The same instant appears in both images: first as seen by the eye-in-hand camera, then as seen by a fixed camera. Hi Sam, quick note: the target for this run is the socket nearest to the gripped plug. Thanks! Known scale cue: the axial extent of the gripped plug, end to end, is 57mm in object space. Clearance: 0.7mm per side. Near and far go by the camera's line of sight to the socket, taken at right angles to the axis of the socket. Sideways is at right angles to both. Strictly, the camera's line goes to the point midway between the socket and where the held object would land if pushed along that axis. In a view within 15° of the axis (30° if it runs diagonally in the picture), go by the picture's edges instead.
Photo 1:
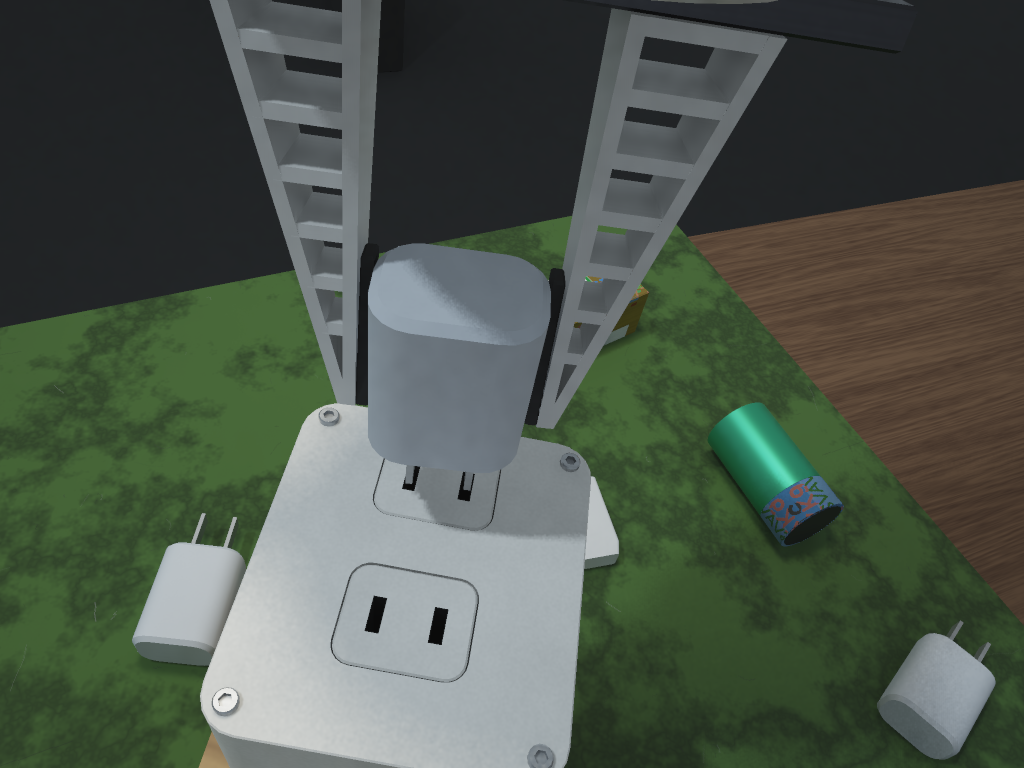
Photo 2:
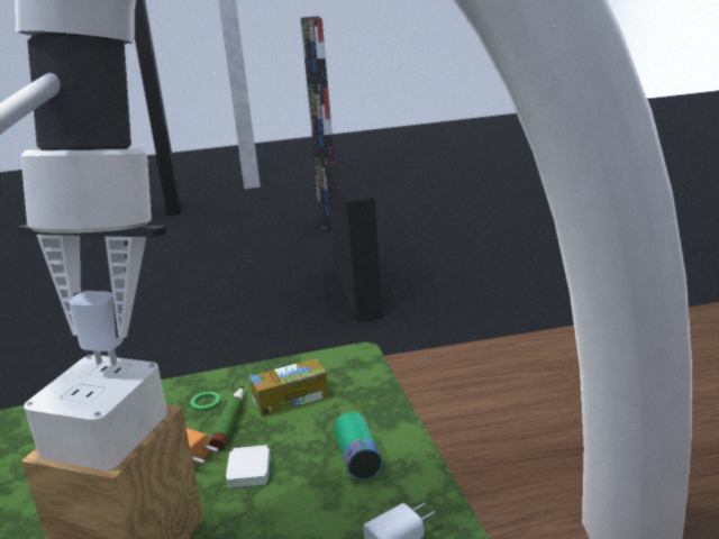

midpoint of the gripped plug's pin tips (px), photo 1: (439, 475)
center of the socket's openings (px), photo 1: (438, 481)
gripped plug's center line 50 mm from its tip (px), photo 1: (458, 316)
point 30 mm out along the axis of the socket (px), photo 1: (449, 399)
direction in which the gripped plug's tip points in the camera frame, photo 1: [-0.14, 0.64, 0.76]
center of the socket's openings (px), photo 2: (110, 369)
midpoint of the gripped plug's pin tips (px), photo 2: (107, 364)
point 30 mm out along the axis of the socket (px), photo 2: (102, 335)
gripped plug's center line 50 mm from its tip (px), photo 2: (93, 305)
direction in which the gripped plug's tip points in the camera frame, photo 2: [0.07, 0.92, 0.40]
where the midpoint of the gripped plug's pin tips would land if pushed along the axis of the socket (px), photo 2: (108, 371)
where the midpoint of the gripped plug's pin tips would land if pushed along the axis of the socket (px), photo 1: (437, 490)

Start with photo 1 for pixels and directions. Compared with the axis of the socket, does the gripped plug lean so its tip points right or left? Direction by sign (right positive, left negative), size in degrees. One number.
0

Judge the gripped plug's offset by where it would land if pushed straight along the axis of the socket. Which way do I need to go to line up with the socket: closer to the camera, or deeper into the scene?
Deeper into the scene.

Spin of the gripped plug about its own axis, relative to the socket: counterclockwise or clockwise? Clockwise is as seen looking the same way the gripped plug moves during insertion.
counterclockwise

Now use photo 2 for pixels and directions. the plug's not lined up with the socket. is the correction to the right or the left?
to the right

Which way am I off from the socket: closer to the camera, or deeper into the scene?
Closer to the camera.

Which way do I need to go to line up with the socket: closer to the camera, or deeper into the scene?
Deeper into the scene.

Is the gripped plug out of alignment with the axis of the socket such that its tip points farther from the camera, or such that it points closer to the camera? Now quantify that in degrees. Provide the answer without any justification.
0°

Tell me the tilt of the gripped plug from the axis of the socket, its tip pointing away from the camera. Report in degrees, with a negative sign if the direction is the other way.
0
